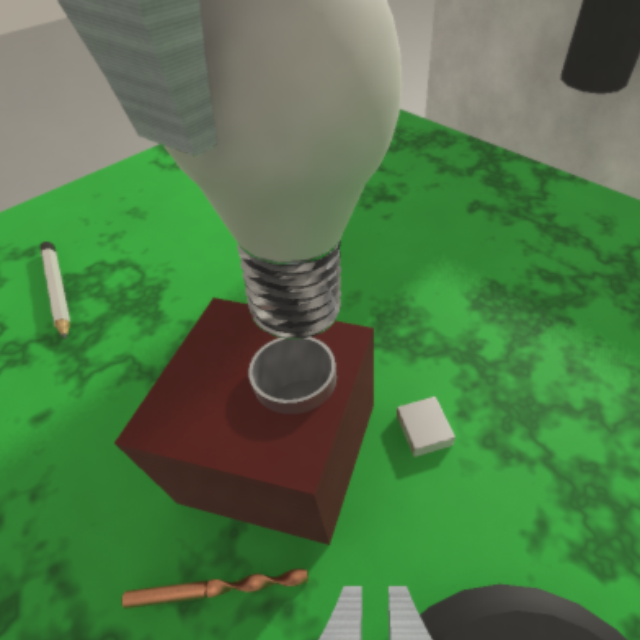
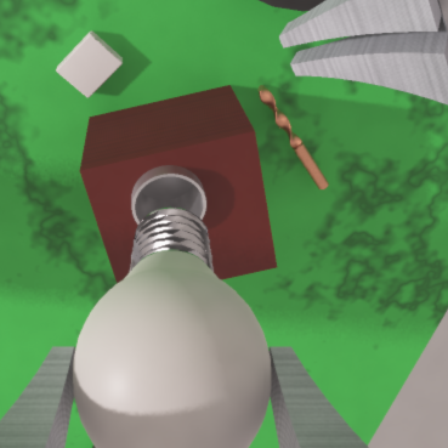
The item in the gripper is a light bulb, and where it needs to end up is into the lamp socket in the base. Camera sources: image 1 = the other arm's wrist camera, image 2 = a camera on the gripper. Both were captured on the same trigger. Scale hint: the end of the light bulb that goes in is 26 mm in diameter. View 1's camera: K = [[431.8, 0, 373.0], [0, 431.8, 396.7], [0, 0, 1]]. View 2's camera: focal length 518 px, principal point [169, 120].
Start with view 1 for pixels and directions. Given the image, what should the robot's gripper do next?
Swing the light bulb's tail end 5° left, pivoting on its leading end. Shift the light bulb 5 mm left and 3 mm to the far side. Then guide it straight in.
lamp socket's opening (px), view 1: [292, 367]
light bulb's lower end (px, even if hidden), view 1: [295, 309]
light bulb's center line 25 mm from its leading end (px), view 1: [288, 231]
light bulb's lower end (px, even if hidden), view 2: [171, 238]
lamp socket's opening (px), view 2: [169, 206]
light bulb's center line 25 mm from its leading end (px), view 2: [171, 285]
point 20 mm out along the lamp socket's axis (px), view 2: [173, 237]
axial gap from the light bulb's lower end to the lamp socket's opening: 28 mm
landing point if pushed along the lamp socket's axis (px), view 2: [165, 194]
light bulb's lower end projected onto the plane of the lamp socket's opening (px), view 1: [308, 370]
